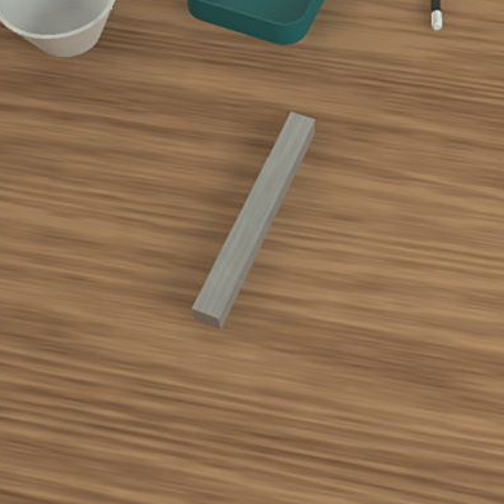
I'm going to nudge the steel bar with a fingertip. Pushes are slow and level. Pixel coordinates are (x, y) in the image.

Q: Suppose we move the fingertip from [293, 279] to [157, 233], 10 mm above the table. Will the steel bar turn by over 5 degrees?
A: Yes
